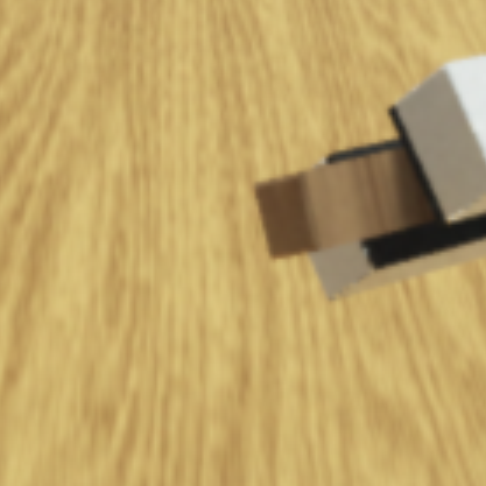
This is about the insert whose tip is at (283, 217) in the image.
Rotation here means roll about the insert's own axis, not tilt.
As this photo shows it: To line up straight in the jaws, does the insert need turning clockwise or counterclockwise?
Counterclockwise
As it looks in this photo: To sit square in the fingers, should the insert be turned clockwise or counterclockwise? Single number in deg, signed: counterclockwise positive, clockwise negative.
16
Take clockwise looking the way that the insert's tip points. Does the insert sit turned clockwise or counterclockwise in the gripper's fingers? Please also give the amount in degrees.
Counterclockwise, 16°
